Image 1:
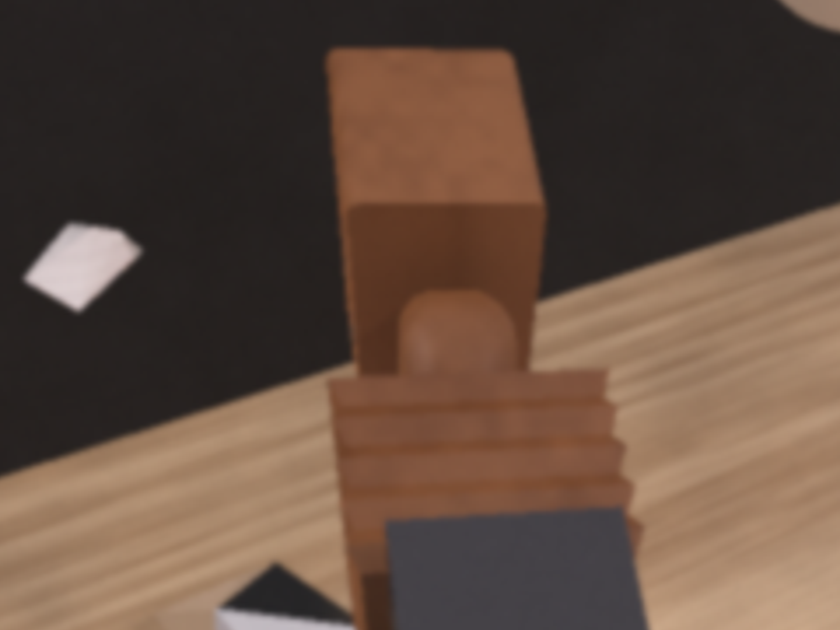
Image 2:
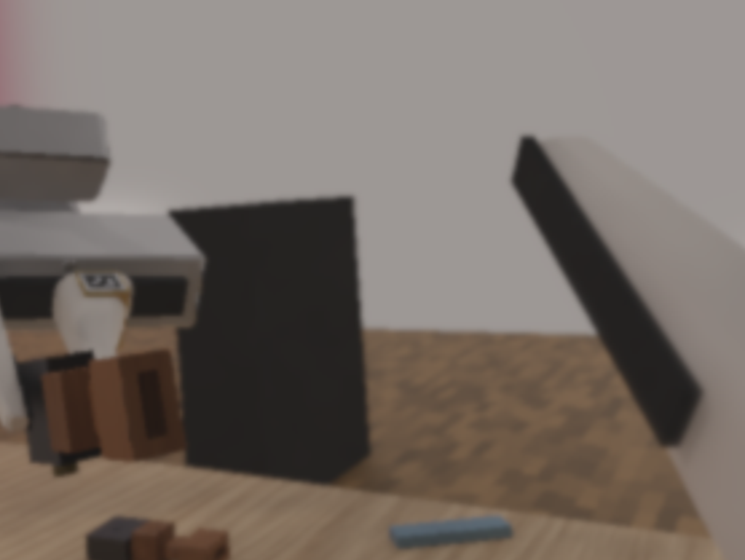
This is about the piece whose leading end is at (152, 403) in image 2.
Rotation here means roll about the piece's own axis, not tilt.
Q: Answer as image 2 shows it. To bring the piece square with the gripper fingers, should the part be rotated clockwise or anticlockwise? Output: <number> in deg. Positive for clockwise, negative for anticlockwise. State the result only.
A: +7
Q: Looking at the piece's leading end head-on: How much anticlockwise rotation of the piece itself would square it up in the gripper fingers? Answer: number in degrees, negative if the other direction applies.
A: -7
